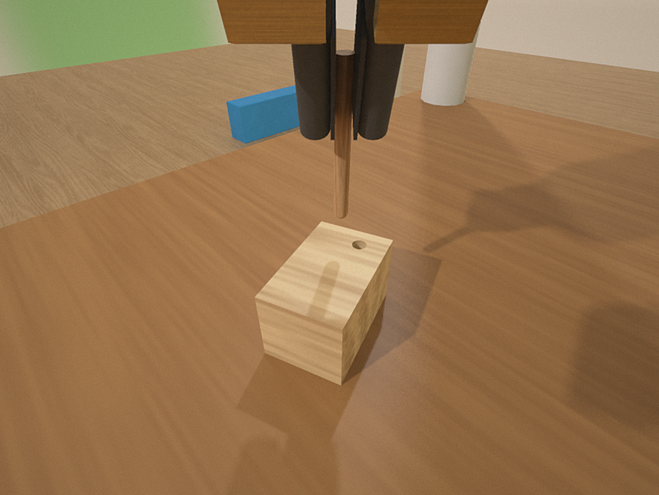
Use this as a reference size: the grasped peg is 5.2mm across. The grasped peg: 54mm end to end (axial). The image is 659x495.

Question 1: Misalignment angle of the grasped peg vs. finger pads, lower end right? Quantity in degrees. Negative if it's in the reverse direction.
0

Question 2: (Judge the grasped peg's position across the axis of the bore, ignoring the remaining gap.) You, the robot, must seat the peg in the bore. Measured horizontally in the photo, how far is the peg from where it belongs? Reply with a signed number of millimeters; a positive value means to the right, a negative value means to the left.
-7 mm

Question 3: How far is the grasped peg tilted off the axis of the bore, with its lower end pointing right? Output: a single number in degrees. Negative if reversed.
-1

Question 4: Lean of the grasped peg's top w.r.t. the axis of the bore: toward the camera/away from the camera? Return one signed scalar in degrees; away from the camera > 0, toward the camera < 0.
-5

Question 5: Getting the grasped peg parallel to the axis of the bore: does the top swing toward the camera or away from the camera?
away

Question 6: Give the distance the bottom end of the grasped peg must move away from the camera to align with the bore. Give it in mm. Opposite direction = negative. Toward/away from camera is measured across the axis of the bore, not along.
2

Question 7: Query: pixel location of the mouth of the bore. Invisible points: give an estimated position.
(359, 244)

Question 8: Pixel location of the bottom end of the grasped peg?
(340, 217)

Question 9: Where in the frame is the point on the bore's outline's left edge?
(351, 244)

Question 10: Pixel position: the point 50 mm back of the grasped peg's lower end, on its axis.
(344, 69)

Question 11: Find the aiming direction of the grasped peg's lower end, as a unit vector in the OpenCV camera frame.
[0.00, 0.74, 0.68]

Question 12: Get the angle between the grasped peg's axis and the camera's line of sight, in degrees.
52°

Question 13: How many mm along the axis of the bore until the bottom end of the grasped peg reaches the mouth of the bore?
14 mm

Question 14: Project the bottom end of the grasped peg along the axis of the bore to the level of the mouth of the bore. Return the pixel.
(340, 247)
